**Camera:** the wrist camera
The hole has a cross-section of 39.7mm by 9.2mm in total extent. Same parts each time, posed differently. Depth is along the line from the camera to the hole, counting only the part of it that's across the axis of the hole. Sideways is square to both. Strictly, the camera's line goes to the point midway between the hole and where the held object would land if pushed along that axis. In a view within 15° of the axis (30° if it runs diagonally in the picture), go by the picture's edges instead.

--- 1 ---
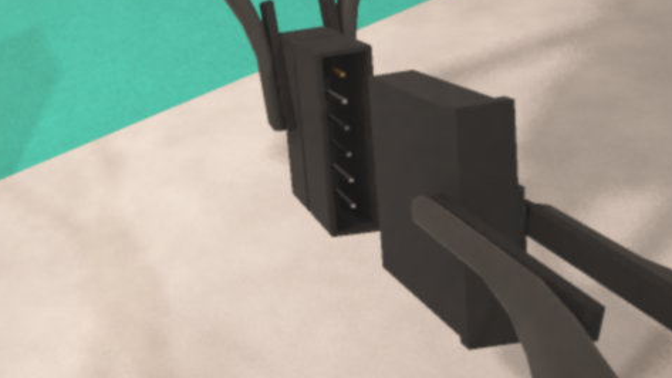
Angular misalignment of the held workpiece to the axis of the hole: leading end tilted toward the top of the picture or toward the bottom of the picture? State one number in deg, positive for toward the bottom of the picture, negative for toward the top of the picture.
3
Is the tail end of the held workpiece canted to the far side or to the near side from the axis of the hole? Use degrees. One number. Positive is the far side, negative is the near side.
2
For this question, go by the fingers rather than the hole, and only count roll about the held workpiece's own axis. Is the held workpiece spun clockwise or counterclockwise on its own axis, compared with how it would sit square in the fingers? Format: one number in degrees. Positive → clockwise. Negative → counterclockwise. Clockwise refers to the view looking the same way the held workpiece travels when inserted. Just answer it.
-11
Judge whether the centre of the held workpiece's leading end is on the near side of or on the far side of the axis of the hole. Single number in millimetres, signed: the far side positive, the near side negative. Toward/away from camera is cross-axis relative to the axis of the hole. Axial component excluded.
2
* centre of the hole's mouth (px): [351, 143]
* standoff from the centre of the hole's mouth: 13 mm

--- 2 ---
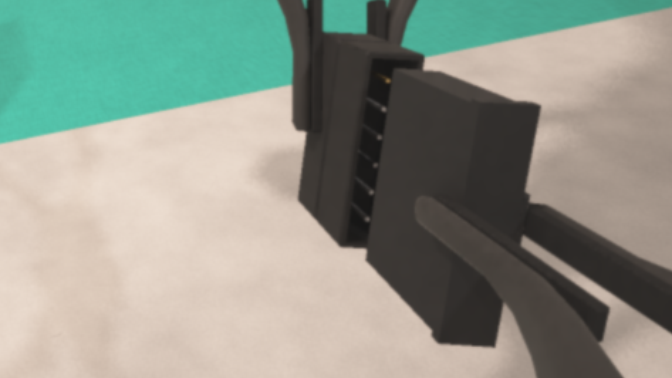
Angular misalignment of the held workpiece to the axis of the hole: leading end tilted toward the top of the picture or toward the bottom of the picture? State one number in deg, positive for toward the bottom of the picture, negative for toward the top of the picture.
0
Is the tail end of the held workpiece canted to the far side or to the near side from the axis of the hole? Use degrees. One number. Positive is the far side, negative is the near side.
0
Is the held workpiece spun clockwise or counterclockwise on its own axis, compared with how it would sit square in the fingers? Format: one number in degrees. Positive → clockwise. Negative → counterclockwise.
0
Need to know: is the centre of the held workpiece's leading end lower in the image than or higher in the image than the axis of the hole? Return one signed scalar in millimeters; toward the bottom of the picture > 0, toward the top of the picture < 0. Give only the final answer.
0
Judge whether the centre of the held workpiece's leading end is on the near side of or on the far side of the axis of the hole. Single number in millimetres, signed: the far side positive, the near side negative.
0
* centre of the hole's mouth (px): [381, 154]
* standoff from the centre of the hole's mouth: 7 mm
